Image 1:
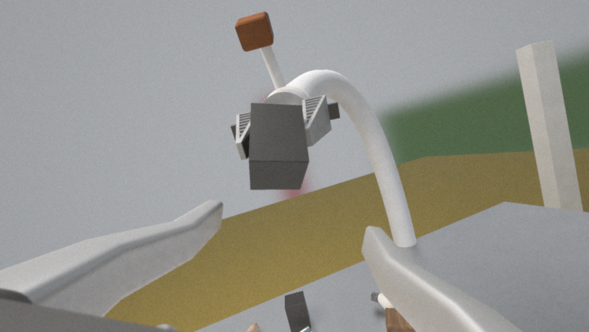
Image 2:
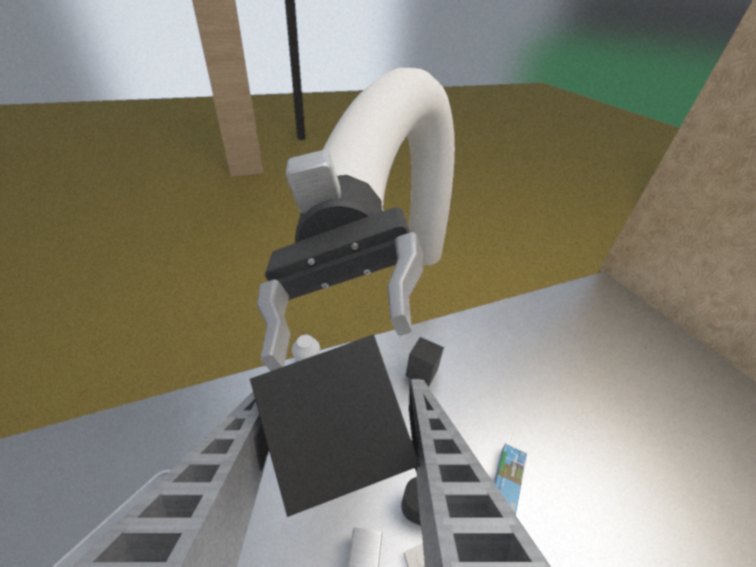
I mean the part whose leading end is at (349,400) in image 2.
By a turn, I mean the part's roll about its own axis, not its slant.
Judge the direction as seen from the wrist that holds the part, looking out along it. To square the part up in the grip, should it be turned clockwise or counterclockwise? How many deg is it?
20 deg clockwise
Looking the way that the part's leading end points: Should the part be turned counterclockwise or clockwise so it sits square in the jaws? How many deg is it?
20 deg clockwise
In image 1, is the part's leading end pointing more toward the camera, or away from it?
Toward
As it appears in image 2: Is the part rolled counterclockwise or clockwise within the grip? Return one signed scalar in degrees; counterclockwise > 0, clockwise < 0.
20
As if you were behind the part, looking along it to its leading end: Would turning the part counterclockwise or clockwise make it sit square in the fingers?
Clockwise
